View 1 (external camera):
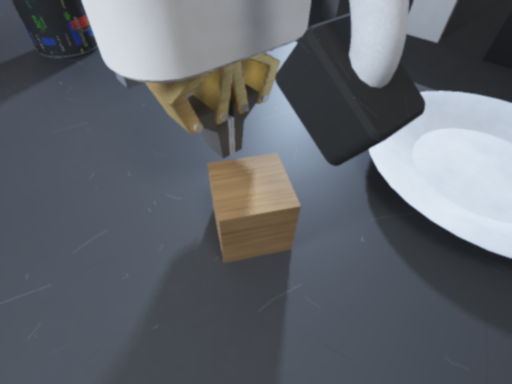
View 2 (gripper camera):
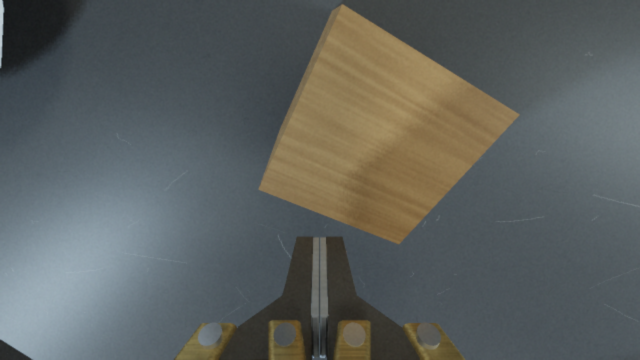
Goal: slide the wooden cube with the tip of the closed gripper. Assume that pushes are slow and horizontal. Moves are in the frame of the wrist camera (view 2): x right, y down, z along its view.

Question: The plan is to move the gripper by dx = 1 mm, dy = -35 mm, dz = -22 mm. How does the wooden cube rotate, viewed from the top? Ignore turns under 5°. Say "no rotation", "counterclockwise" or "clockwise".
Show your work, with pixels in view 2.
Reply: The push goes from (319, 258) to (323, 141).
In view 2, it goes mostly up.
The center of mass is at (364, 123). Projected to the push's height, it's at (371, 139).
The push's line passes left of the center of mass.
Pushing up, left of the center of mass, turns it clockwise.
Answer: clockwise
